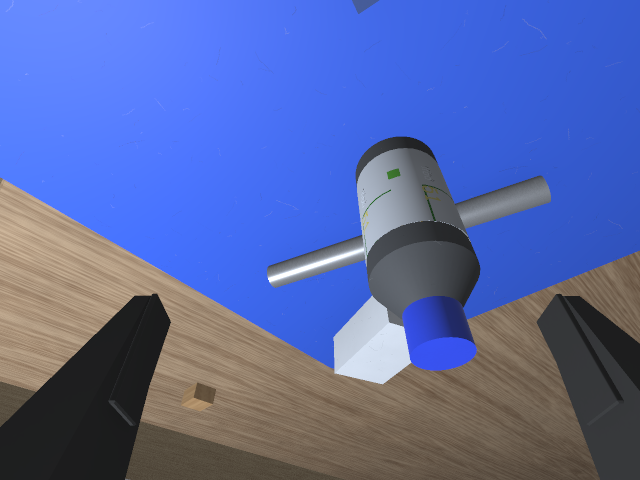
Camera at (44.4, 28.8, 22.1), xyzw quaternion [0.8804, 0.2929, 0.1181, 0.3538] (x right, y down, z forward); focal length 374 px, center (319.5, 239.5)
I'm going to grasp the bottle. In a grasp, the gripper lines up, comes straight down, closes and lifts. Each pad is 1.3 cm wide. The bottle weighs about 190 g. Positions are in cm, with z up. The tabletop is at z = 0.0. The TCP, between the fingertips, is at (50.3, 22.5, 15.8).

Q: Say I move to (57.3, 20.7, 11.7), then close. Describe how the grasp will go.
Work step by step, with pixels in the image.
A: Open fingertips: (324, 306) and (552, 306)
Their height above the table: 11.7 cm
Way in: clear.
The fingers overlap it by 2.2 cm from their tips.
Width at the pads: 2.8 cm
Once gripped, the pads press on it head-on.
Weight: about 190 g
Center of mass: (410, 228), 0.4 cm horizontally from the middle of where it's gripped
The pads can hold that.
Answer: It's held firmly, and lifts cleanly.

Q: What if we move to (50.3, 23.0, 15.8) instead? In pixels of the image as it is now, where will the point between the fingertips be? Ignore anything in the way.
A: (367, 299)

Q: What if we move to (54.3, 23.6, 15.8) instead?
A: (479, 336)
